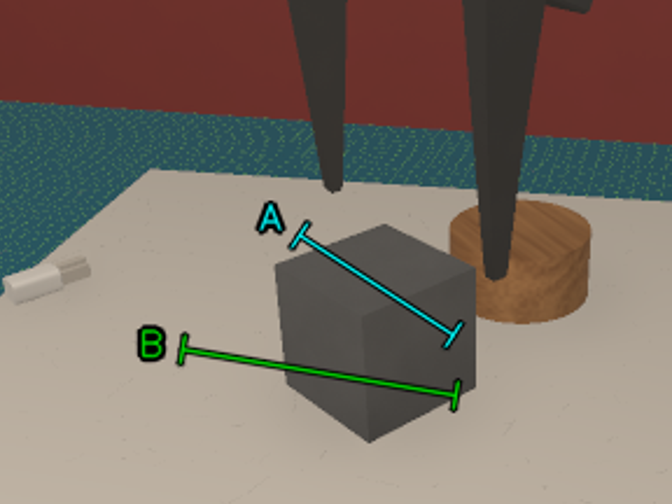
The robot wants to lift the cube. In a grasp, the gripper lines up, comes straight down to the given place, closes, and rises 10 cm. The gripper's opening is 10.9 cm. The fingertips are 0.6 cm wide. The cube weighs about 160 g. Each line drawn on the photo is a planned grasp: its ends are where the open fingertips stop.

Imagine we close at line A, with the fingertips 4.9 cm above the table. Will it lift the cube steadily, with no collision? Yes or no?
Yes
